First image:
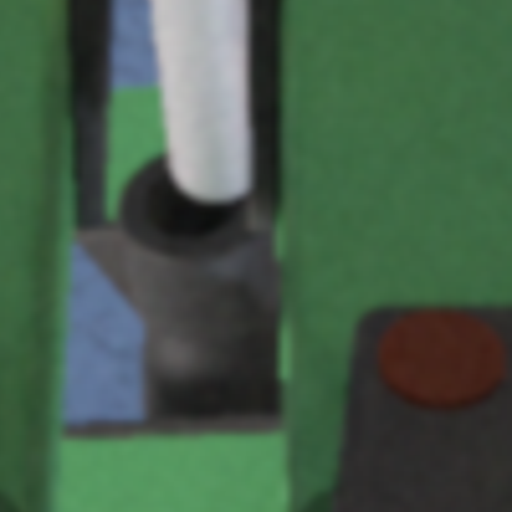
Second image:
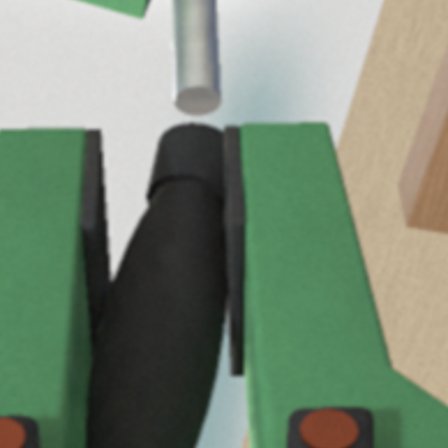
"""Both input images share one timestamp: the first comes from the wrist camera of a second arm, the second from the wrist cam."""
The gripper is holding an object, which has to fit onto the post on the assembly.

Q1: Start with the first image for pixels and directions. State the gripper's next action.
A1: Swing the object's back end 4° left and 11° away from the camera, pivoting on its leading end. Move the object 1.8 mm right. Then push it straight on.
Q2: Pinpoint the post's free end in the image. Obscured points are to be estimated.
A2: (217, 158)
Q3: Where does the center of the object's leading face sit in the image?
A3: (192, 200)
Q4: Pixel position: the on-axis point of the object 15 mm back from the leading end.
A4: (223, 347)
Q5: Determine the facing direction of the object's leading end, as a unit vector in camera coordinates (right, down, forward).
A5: [-0.13, -0.70, -0.70]
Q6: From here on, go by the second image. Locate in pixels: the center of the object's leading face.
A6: (198, 149)
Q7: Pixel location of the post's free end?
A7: (197, 101)
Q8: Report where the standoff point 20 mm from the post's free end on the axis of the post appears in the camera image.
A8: (202, 244)
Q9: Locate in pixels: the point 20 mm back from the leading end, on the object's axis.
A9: (171, 285)
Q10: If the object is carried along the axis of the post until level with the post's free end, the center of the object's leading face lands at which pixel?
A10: (197, 111)
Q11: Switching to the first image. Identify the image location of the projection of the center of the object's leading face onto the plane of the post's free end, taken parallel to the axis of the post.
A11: (187, 155)
